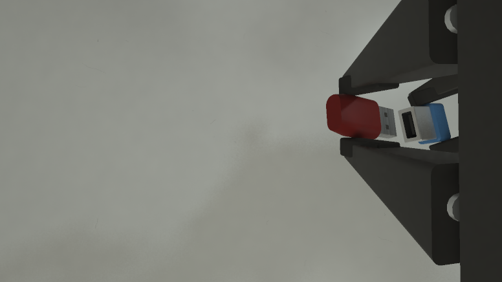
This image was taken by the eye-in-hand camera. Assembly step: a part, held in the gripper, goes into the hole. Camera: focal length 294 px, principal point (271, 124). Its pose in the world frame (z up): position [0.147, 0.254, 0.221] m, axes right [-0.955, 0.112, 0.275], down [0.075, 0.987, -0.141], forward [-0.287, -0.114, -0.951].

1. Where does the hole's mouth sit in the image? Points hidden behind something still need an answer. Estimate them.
(408, 124)
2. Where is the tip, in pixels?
(390, 124)
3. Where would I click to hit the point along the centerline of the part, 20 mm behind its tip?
(357, 117)
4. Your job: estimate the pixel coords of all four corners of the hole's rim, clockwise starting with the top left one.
(401, 113), (410, 110), (416, 136), (407, 138)
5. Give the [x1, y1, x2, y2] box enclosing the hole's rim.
[401, 110, 416, 138]
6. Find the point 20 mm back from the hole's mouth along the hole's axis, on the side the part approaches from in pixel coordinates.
(381, 126)
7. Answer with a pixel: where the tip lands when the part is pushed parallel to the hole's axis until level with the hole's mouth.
(419, 122)
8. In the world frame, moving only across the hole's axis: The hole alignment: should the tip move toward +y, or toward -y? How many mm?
0.3 mm +y
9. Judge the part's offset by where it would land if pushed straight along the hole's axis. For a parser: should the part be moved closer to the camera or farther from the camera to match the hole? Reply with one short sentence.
It should be moved farther from the camera.
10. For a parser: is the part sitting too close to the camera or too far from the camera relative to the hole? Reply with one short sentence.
It is too close to the camera.
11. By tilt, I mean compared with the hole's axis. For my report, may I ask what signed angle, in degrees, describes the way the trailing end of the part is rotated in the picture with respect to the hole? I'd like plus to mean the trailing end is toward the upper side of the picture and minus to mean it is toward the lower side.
+10°
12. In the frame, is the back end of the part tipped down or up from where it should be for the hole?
up
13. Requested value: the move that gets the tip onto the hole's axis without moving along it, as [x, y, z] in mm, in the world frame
[1.5, 0.3, -5.4]
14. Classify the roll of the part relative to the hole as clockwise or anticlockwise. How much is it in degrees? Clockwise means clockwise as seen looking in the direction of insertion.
1° anticlockwise
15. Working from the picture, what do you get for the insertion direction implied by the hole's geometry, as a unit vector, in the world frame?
[-0.96, 0.00, -0.27]
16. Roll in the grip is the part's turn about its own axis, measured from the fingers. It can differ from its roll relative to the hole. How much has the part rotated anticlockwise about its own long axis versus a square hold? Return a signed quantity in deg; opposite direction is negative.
14
